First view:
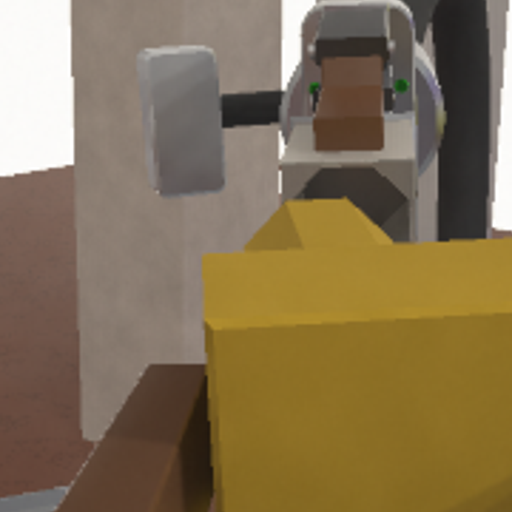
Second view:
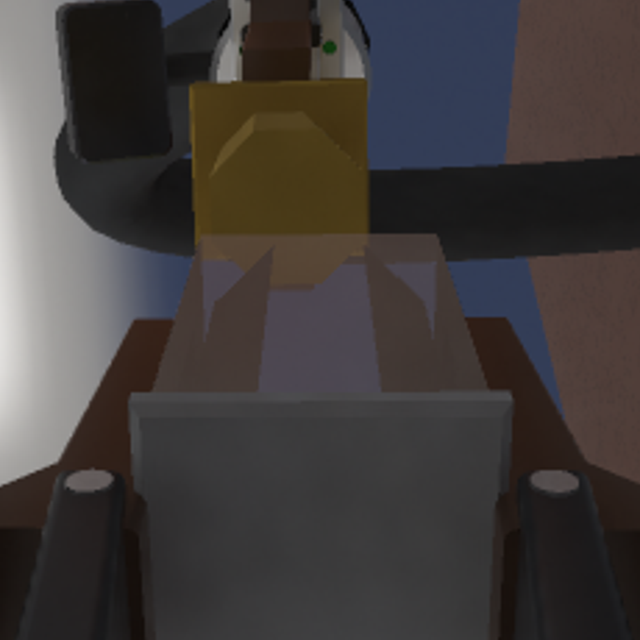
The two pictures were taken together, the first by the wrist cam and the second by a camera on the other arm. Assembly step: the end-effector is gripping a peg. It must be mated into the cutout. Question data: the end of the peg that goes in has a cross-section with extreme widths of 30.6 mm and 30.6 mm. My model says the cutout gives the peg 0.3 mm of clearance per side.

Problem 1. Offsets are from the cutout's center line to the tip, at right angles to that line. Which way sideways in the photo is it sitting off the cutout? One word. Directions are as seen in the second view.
left
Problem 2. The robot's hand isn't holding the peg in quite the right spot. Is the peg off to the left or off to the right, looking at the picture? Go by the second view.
It's off to the left.
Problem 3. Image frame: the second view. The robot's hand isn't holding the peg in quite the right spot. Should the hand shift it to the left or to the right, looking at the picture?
It should shift it to the right.
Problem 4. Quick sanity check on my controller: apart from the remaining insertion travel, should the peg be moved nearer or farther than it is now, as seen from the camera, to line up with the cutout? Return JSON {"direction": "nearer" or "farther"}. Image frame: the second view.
{"direction": "farther"}
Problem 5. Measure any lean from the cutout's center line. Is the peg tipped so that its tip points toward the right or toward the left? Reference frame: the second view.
Its tip points toward the right.
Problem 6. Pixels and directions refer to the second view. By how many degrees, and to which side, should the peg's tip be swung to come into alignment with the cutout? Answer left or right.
2.4 degrees, left
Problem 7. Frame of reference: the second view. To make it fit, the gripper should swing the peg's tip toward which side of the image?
Left
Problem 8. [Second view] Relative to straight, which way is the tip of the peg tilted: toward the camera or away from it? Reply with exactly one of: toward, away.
toward
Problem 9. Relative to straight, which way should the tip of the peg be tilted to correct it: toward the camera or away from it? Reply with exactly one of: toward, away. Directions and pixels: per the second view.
away
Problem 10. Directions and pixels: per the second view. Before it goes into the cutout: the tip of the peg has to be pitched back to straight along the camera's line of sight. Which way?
Away from the lens
